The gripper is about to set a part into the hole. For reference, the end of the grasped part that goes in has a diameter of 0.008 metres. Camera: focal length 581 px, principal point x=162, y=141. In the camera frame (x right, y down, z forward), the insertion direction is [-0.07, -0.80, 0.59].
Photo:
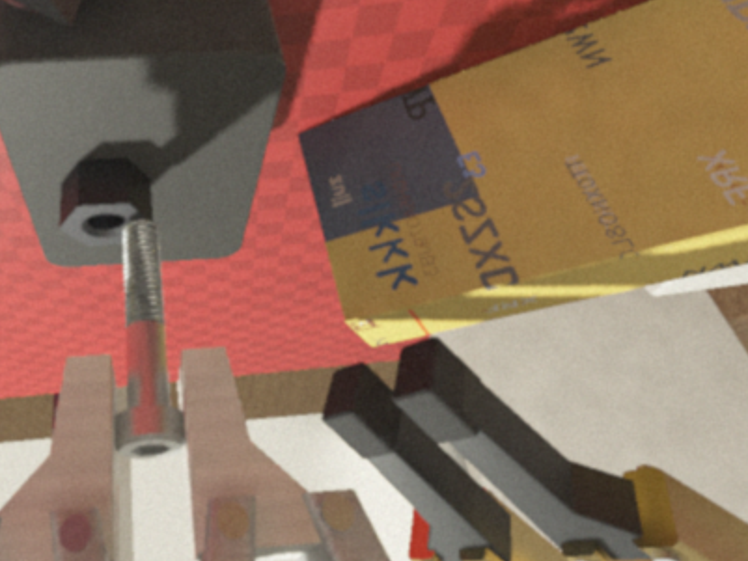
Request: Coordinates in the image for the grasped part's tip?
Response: x=141, y=229
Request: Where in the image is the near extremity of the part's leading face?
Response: x=141, y=219
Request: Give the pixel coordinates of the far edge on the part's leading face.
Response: x=140, y=239
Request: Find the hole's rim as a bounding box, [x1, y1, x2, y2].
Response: [86, 216, 125, 235]
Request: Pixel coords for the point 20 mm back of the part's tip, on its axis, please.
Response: x=144, y=313
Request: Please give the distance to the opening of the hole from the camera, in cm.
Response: 13.2 cm
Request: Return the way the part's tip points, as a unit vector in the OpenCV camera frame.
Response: [-0.06, -0.73, 0.68]
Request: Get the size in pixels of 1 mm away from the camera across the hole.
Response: 2.2
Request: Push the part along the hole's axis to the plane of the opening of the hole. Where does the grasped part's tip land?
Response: x=140, y=222
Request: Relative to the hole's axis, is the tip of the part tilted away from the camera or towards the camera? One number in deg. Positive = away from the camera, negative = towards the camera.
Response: 7
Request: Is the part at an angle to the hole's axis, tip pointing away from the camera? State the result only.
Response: Yes
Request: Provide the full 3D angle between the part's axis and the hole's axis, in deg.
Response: 7
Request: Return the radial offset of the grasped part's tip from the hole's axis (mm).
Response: 8
